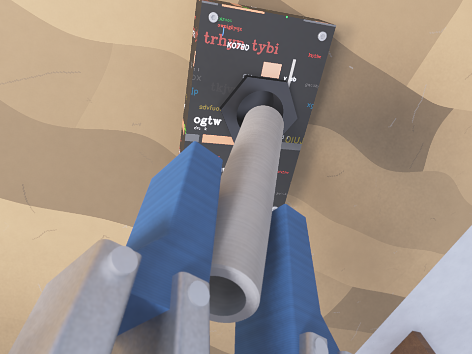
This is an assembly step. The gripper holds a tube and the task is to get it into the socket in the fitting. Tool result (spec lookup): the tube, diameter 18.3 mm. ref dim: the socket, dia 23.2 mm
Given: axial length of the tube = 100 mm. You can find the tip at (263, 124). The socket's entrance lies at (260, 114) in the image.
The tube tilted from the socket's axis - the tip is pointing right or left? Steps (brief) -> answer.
Tip at (263, 124)
50 mm back along its center line: (248, 180)
If it were straight, that would be at (301, 180)
The difference has a component of 50.5 px left
At about 2.88 px/mm, that's 50.5 / 2.88 = 17.5 mm
Its back end leans asin(17.5 / 50) = 20° that way, so its tip points right
Answer: right

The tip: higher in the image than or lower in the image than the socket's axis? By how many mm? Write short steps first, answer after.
Tip at (263, 124), socket at (260, 114)
Gap along the axis ≈ 11.5 mm
Pushed straight in, it lands at (257, 115)
Its miss has a component of 1.2 px down in the image
Scale that way ≈ 1.98 px/mm
Offset = 1.2 / 1.98 = 0.6 mm
Answer: lower, 0.6 mm
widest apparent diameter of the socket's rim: 49 px
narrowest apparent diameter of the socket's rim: 43 px
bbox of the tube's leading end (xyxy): [243, 105, 283, 143]
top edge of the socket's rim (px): (261, 90)
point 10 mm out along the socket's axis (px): (265, 122)
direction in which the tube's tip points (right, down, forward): [0.16, -0.50, 0.85]
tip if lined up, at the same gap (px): (266, 123)
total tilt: 21°
